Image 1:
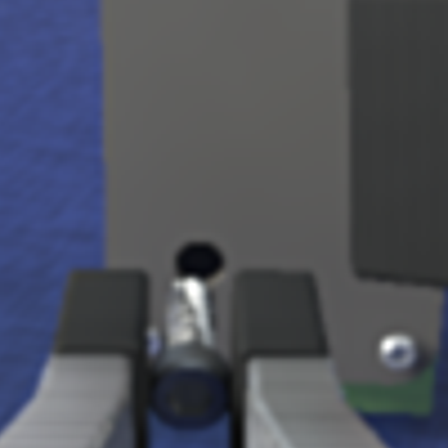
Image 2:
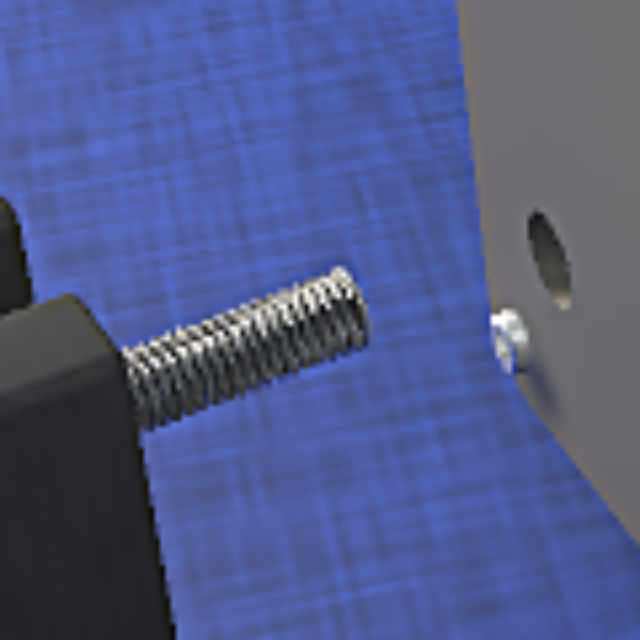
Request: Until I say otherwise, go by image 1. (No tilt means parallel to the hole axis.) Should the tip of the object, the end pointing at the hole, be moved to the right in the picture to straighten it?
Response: Yes
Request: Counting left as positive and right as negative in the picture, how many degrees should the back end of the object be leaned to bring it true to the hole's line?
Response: 4°
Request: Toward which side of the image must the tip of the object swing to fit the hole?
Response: Right
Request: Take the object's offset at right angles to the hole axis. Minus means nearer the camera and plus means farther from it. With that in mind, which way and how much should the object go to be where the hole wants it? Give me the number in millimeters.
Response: +1.4 mm
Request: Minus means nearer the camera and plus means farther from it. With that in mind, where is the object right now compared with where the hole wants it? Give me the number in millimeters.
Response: -1.4 mm
